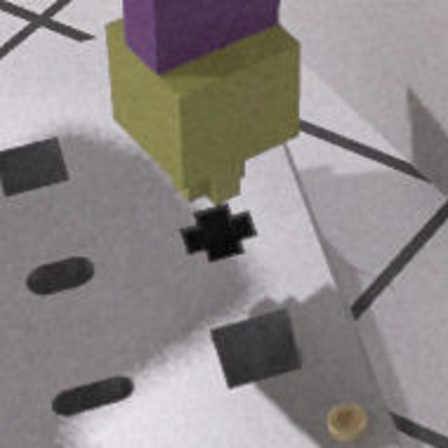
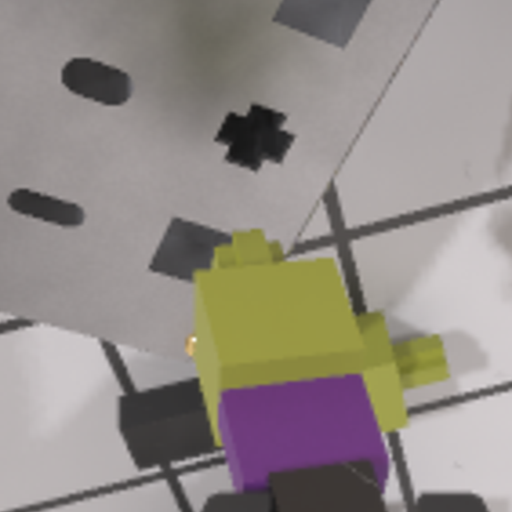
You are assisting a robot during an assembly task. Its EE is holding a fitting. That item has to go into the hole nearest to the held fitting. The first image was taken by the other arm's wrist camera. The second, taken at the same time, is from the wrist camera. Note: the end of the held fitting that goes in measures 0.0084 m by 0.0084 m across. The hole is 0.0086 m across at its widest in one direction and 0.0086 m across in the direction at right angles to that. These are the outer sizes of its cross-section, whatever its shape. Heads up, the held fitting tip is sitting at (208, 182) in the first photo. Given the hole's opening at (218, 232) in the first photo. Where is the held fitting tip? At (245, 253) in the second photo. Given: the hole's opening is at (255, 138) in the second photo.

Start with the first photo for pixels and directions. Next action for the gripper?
Swing the fitting's rear end 9° left, pivoting on its tip. Twist it 21° clockwise, as seen from its rear end. Move the fitting 5.8 mm away from the camera. Then push it straight in.

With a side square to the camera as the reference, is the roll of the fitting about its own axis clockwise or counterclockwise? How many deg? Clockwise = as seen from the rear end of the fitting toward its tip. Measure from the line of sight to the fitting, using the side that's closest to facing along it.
Counterclockwise, 34°
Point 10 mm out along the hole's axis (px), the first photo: (205, 181)
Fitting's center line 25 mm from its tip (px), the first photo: (203, 25)
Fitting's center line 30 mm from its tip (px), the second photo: (301, 441)
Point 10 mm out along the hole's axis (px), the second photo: (260, 188)
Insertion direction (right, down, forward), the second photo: [-0.11, -0.81, 0.57]
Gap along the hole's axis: 15.8 mm
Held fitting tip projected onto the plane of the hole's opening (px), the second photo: (237, 172)
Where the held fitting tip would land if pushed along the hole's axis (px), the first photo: (229, 263)

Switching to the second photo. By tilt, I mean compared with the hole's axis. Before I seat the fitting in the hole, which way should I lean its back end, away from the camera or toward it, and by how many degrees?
Toward the camera, by 4 degrees.

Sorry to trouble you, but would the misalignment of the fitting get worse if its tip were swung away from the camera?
No
